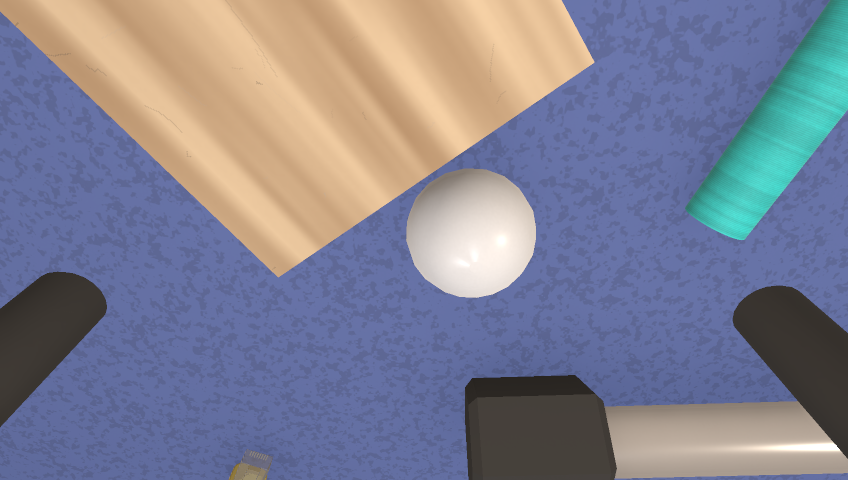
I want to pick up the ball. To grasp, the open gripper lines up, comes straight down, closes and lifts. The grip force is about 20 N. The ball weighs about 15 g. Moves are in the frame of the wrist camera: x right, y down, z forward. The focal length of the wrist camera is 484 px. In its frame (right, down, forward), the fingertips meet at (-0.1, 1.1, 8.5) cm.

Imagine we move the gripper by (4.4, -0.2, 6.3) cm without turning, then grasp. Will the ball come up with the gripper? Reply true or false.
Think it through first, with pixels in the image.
Open fingertips: (384, 268) and (743, 275)
Their height above the table: 1.4 cm
Way in: clear.
The fingers overlap it by 1.9 cm from their tips.
They only catch its edge, so the first finger pushes it aside.
Answer: false

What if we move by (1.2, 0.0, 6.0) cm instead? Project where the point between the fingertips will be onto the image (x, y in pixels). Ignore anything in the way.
(463, 278)
